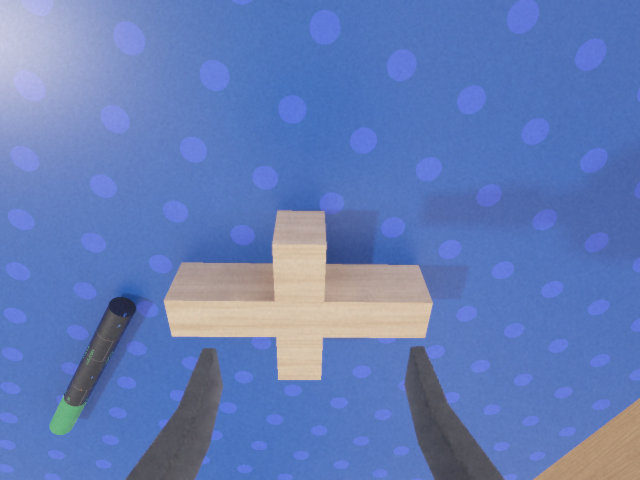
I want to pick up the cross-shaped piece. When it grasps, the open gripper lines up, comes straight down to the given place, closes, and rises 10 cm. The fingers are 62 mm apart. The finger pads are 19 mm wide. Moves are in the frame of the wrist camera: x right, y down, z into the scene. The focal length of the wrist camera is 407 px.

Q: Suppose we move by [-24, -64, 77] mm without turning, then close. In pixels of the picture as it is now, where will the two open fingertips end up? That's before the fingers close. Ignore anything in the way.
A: [209, 199] and [329, 198]

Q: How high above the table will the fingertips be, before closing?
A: 9 mm

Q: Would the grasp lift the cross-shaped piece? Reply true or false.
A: false

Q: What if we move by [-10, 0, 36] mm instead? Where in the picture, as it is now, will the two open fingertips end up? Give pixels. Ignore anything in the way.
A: [218, 341] and [365, 340]

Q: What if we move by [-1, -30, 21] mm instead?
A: [231, 272] and [393, 271]
